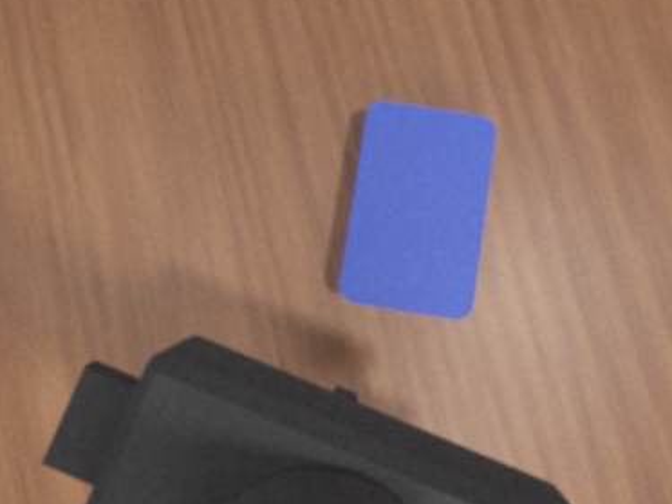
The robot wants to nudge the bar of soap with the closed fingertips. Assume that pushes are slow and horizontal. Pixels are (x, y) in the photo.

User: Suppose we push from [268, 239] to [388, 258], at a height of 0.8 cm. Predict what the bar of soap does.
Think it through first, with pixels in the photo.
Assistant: In the photo, it goes mostly right.
The center of mass is at [416, 210].
The push's line passes below the center of mass.
Pushing right, below the center of mass, turns it counterclockwise.
Answer: It slides, and turns counterclockwise by about 20° (seen from above).
